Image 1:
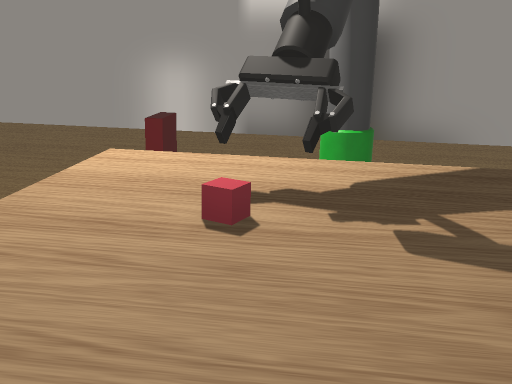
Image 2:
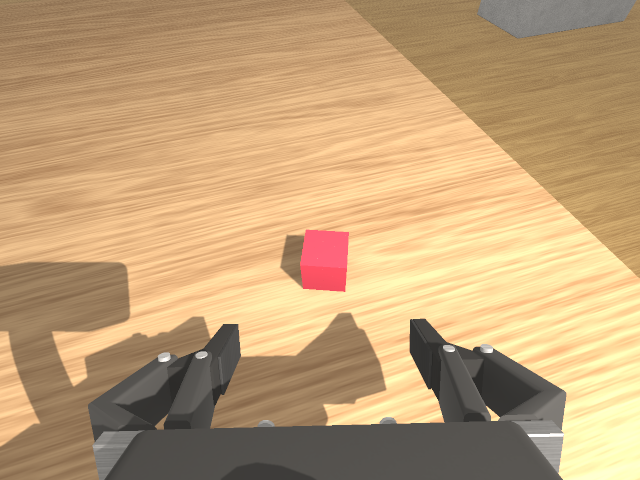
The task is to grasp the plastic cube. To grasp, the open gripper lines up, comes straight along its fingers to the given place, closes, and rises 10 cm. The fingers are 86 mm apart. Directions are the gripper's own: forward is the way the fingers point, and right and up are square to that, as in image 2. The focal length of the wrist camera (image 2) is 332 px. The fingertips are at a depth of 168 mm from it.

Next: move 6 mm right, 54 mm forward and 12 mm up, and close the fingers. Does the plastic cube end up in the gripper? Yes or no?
No

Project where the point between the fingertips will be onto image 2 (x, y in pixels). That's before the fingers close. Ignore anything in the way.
(331, 279)

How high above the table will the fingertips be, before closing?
32 mm
